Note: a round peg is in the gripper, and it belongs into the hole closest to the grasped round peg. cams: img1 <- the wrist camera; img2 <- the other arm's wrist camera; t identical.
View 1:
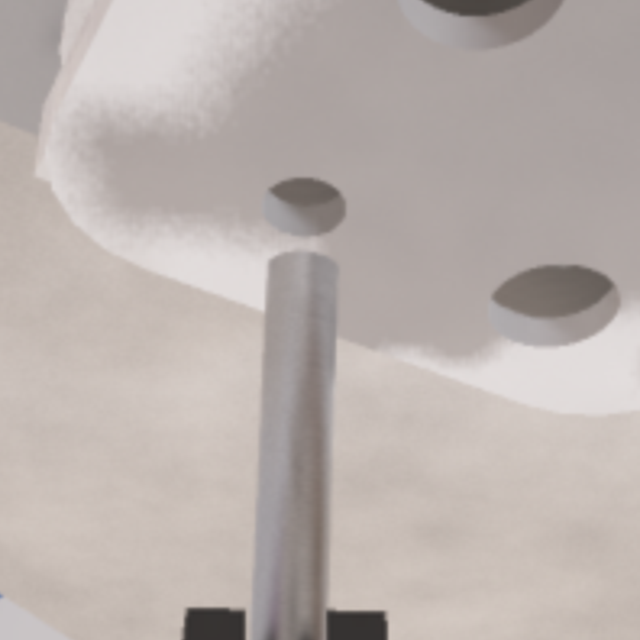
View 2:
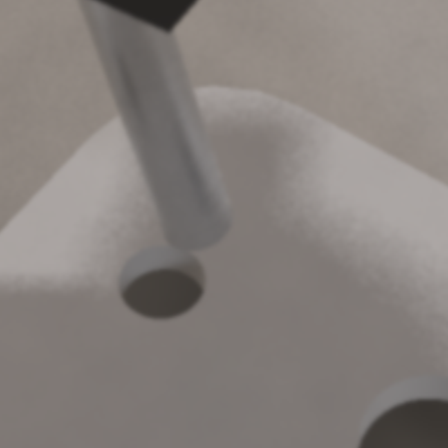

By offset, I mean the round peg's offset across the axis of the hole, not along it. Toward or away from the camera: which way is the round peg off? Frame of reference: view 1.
Toward the camera
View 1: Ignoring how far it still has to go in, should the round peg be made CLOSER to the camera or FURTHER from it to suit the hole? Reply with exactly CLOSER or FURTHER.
FURTHER
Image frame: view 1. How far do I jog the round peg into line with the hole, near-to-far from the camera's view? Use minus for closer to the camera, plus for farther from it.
+4.2 mm
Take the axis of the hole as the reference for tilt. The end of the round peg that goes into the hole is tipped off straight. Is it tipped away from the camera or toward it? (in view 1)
toward
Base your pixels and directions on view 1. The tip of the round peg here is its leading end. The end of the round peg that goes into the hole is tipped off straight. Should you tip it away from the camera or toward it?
away
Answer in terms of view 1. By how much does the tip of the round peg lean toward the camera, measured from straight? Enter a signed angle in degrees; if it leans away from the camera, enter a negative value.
11°
